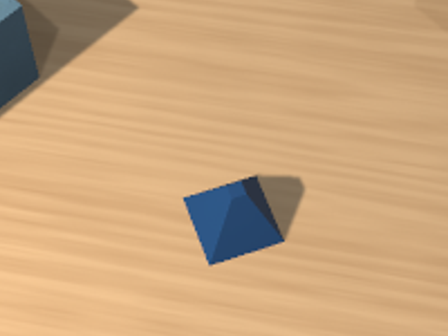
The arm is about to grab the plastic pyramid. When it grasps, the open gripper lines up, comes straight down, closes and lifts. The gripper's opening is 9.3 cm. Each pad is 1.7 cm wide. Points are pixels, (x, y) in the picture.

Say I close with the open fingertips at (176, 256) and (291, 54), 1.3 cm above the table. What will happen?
It slips out of the fingers as they lift.
